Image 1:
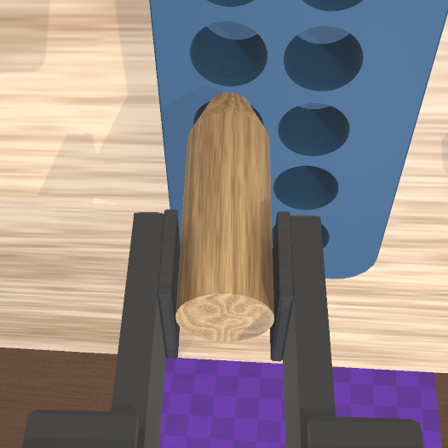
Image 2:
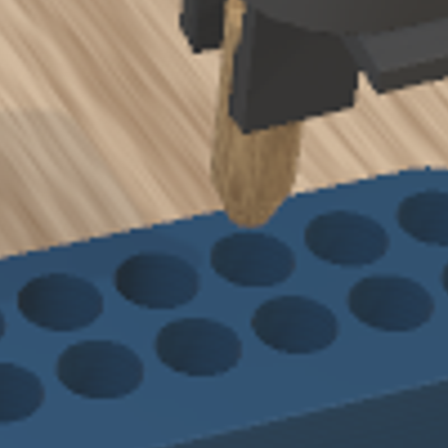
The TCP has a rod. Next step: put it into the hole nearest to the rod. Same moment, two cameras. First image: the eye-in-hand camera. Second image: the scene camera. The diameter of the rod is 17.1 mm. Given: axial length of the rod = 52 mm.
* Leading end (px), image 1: (229, 108)
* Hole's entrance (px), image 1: (228, 55)
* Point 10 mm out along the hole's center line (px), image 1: (224, 84)
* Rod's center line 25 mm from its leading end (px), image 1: (227, 198)
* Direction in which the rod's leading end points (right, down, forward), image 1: [0.03, -0.82, 0.57]
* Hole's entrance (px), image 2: (252, 259)
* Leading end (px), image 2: (248, 211)
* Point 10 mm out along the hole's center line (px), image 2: (257, 220)
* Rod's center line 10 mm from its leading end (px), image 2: (253, 174)
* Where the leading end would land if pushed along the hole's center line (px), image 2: (241, 266)
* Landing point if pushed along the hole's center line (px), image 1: (234, 66)
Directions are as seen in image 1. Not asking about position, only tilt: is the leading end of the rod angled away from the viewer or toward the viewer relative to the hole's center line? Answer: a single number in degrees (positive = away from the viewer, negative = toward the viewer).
-3
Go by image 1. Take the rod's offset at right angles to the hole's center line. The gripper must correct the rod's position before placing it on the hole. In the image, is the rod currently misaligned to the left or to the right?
To the right
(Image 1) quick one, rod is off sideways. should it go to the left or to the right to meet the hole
to the left
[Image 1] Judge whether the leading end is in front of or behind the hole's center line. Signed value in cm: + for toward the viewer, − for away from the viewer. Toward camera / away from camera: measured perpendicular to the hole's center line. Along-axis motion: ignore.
-0.3
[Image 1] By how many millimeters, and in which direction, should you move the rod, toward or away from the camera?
3 mm toward the camera
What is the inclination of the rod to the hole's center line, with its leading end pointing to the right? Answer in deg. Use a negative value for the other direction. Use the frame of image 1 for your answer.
-5
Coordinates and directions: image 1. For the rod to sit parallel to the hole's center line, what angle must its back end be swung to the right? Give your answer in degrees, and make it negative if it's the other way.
-5
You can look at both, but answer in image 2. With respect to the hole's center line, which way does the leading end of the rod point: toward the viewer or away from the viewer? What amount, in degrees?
Away, 5°
